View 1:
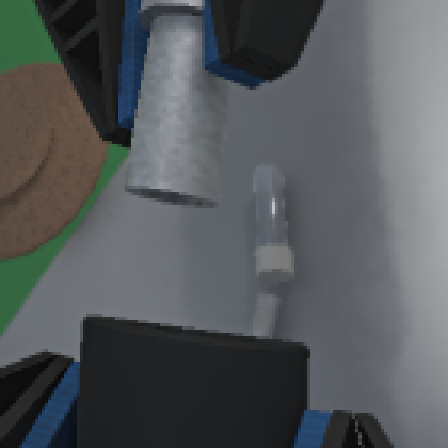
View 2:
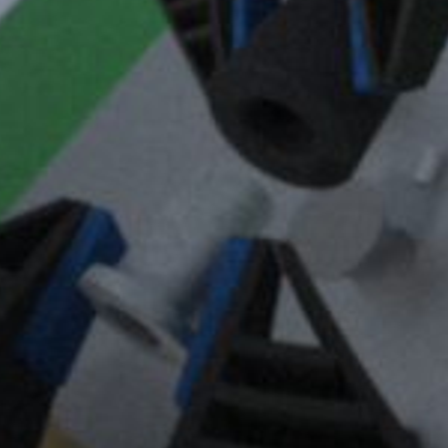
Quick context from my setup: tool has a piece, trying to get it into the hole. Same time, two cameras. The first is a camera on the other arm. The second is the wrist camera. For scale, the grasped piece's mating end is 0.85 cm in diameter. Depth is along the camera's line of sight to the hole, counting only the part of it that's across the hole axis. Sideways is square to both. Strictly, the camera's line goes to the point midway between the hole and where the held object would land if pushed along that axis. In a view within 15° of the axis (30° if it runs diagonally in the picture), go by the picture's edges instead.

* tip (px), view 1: (171, 198)
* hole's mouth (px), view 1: (196, 332)
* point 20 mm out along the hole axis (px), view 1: (216, 114)
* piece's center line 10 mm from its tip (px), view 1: (185, 92)
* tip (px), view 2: (237, 192)
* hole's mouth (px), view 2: (277, 132)
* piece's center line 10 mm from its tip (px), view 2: (182, 262)
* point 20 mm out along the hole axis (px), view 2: (179, 256)
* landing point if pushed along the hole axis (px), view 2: (290, 122)
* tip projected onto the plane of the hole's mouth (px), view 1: (159, 327)

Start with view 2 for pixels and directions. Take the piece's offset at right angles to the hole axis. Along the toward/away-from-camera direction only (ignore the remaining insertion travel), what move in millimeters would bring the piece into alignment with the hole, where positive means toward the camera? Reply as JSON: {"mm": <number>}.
{"mm": -3.2}

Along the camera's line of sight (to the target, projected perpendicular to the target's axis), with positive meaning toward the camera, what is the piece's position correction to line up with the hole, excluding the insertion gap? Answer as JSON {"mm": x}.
{"mm": -3.2}
